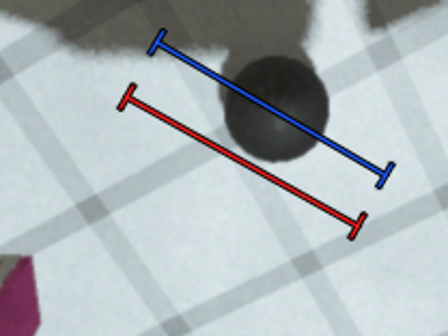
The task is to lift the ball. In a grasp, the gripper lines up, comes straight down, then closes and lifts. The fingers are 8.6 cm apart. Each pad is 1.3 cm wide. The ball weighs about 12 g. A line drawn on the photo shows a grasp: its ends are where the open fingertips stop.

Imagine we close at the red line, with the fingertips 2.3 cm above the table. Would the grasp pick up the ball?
No
